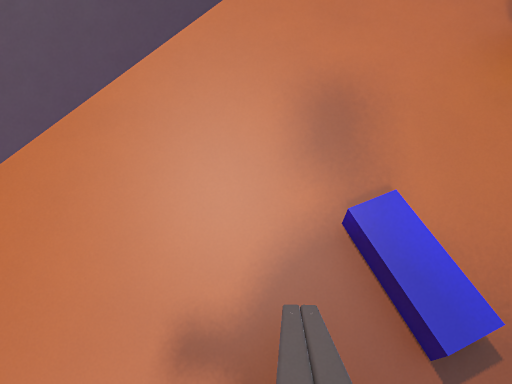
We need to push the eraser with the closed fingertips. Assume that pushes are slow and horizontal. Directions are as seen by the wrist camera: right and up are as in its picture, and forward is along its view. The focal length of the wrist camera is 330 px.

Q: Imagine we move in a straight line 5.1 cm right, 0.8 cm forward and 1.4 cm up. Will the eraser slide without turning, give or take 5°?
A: No

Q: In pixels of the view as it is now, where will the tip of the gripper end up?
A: (441, 272)

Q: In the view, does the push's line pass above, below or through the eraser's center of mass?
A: Below it
